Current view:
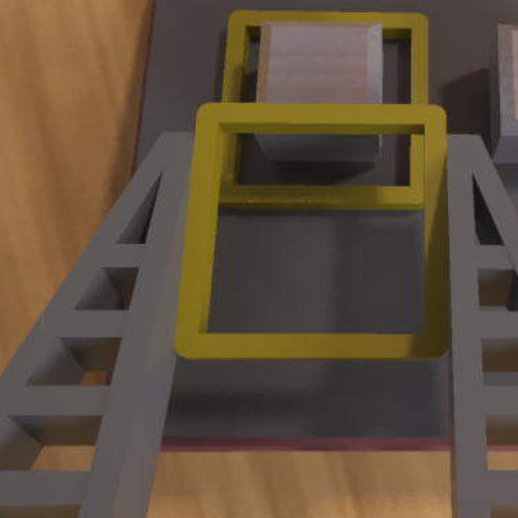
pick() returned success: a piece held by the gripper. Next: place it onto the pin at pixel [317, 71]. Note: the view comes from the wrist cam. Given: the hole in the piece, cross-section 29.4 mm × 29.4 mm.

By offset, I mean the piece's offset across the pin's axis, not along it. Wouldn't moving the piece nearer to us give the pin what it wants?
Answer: No
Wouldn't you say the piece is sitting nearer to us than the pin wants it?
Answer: Yes
